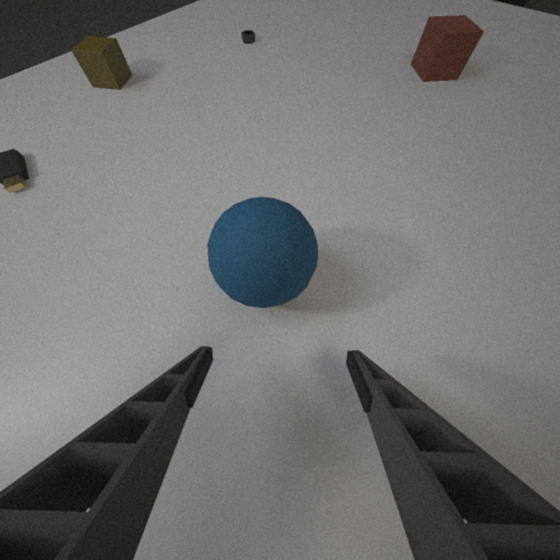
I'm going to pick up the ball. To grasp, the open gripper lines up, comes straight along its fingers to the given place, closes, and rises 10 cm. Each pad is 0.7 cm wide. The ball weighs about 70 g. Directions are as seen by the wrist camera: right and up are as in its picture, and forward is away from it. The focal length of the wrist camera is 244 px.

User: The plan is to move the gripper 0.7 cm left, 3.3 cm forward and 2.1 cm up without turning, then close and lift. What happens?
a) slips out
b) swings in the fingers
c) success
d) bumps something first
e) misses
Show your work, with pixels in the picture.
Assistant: Open fingertips: (217, 298) and (319, 301)
Their height above the table: 1.7 cm
Way in: clear.
The fingers overlap it by 1.4 cm from their tips.
They meet a corner or a slope.
That's too steep for friction to hold.
Answer: a

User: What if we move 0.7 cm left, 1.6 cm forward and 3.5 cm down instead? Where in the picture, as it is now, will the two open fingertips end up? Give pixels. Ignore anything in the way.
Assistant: (208, 412) and (324, 416)

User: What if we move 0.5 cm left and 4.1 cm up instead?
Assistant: (201, 258) and (334, 261)
